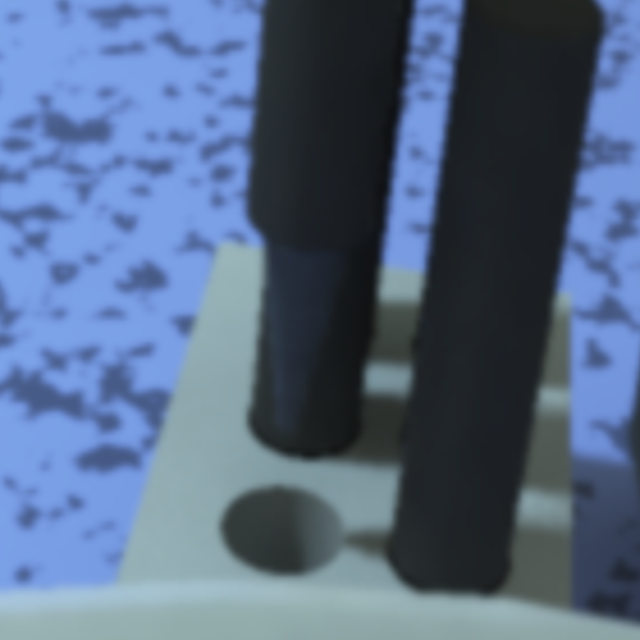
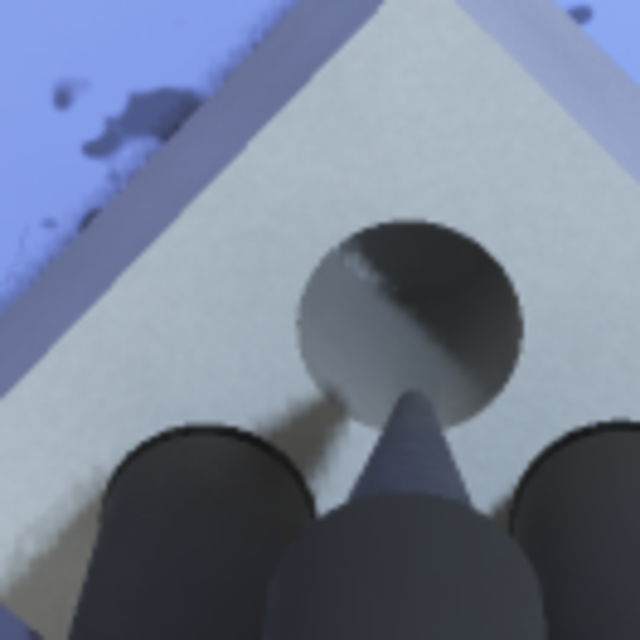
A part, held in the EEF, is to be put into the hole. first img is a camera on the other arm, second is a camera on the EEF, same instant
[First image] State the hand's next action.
It's lined up and straight, so push it straight in.
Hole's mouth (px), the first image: [282, 529]
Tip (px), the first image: [287, 429]
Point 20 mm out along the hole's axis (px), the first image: [296, 401]
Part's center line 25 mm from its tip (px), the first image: [305, 256]
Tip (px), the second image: [414, 406]
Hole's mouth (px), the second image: [410, 329]
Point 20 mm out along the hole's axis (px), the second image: [404, 440]
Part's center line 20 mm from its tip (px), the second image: [408, 535]
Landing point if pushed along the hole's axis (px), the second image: [417, 322]
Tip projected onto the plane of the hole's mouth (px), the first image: [276, 528]
